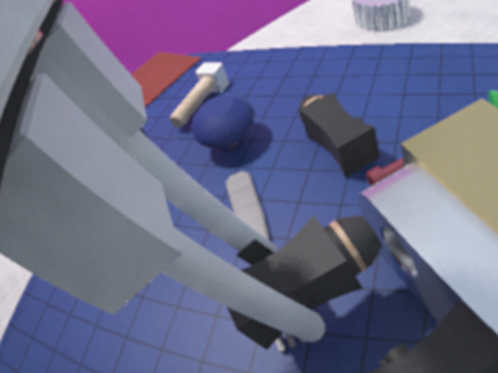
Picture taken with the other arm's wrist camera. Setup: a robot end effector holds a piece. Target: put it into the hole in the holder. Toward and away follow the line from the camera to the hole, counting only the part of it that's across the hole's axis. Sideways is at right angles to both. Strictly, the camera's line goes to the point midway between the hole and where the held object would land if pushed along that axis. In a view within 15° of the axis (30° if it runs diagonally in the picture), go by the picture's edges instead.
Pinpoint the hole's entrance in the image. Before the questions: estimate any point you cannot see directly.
(397, 251)
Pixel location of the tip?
(371, 231)
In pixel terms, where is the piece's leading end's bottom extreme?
(382, 246)
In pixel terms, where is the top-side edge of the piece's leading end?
(360, 215)
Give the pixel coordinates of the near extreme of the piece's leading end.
(373, 229)
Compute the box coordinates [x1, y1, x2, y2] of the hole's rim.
[381, 227, 415, 275]
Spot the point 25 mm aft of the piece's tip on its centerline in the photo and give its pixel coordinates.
(317, 266)
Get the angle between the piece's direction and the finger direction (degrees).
79
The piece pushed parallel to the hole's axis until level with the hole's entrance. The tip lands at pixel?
(381, 225)
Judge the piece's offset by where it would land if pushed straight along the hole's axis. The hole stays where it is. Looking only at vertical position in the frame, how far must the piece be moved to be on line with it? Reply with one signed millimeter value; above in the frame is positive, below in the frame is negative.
-12 mm
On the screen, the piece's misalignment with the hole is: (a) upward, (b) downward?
(a) upward
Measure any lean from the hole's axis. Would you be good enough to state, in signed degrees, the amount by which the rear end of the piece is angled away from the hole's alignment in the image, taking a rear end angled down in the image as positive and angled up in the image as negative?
+2°
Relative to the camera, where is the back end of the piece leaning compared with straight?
Away from the camera
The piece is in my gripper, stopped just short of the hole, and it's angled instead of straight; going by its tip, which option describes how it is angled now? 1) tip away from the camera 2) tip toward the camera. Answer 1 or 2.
2
